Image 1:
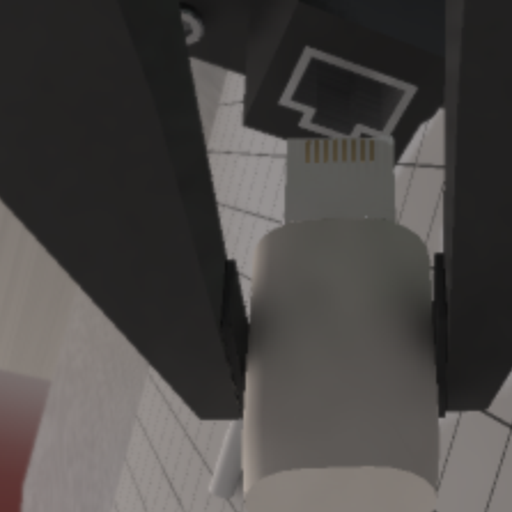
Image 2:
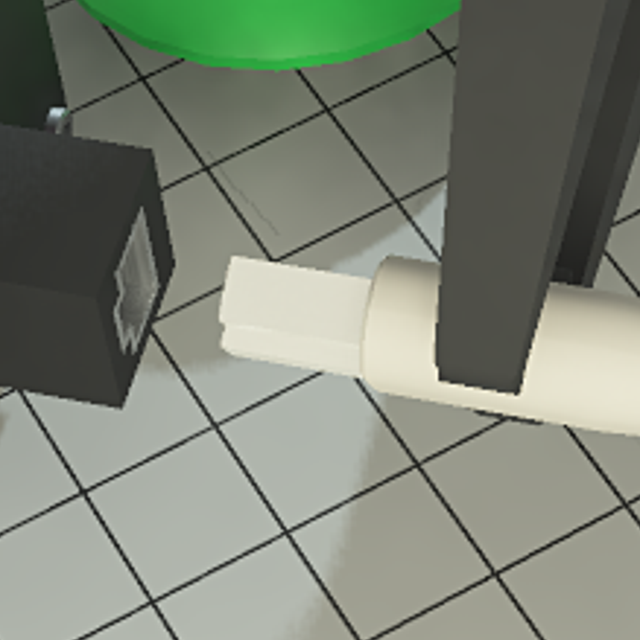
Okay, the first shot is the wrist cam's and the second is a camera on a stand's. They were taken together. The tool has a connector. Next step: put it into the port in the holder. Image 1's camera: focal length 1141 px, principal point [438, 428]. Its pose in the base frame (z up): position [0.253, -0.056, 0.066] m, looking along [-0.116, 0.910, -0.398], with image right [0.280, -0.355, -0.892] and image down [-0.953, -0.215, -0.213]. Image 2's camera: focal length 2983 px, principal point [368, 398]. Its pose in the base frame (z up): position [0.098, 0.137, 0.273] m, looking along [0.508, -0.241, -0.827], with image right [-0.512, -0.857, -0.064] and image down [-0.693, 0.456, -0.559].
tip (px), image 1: [342, 159]
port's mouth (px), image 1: [348, 95]
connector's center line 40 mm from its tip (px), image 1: [341, 460]
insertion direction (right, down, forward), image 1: [-0.05, -0.83, 0.55]
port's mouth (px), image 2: [137, 280]
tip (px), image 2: [235, 297]
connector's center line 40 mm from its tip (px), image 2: [626, 365]
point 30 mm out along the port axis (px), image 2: [423, 330]
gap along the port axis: 11 mm
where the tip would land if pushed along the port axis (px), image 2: [135, 280]
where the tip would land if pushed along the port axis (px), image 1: [341, 96]

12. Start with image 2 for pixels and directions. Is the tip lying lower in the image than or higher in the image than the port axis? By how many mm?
0 mm

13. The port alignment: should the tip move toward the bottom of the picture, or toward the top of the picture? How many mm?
0 mm

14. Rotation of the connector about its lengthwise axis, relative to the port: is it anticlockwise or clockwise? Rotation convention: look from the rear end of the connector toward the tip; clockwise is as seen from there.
anticlockwise

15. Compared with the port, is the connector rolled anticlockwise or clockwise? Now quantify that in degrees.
anticlockwise, 26°

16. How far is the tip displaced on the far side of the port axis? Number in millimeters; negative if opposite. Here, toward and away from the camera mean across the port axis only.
-1

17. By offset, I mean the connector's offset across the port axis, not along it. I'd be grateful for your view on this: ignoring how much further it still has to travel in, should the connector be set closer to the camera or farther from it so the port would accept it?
farther
